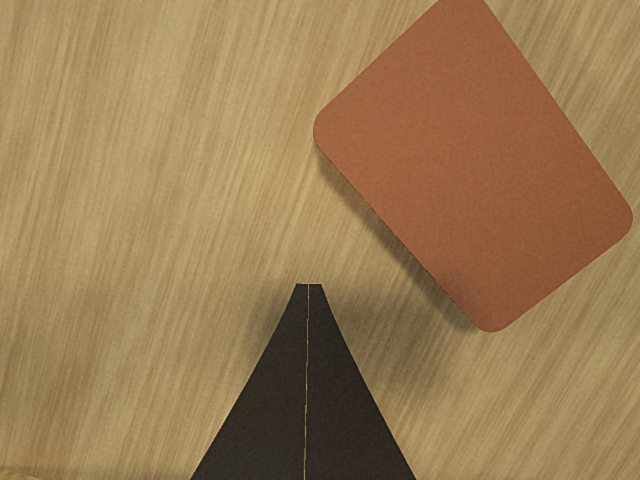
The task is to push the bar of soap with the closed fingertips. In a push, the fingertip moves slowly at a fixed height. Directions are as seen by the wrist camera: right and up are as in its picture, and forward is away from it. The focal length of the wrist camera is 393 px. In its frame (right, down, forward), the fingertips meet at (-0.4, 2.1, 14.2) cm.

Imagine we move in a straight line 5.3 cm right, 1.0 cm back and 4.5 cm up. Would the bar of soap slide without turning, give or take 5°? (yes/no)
yes

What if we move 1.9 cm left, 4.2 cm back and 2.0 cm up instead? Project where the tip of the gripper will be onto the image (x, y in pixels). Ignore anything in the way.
(227, 243)
